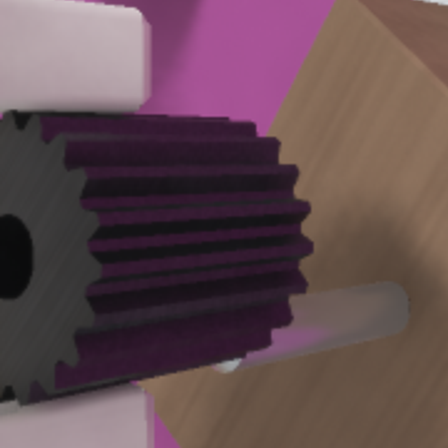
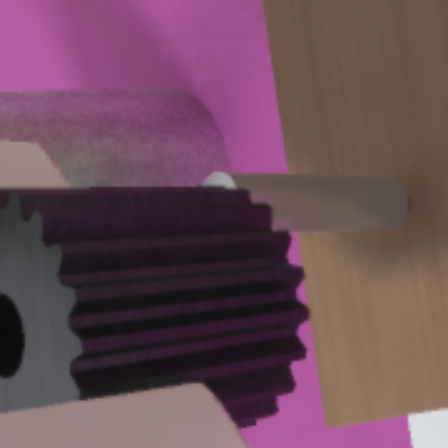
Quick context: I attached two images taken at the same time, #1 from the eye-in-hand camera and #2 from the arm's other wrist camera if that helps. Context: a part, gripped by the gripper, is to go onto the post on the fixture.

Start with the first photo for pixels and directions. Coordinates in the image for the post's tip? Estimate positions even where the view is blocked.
[212, 342]
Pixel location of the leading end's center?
[227, 237]
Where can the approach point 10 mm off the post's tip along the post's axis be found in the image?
[127, 358]
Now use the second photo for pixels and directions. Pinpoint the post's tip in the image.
[208, 203]
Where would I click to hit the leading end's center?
[231, 306]
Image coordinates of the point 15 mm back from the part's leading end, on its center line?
[92, 324]
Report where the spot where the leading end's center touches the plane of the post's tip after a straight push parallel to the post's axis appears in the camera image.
[243, 305]
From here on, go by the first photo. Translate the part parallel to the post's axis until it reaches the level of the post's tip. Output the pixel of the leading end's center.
[239, 236]
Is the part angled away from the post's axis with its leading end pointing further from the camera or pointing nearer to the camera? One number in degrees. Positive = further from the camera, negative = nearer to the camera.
+2
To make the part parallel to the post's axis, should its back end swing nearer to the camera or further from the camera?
Further
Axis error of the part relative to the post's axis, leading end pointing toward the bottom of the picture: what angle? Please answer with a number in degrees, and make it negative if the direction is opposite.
0
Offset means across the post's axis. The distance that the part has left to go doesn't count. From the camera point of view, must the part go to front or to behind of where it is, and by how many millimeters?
To behind, 7.1 mm
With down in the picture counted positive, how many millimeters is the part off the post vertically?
-12.7 mm
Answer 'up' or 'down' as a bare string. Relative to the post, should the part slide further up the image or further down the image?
down
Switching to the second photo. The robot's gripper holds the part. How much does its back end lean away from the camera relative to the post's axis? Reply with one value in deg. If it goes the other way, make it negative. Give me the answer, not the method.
+1
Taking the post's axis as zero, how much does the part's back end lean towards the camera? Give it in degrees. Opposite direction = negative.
-1
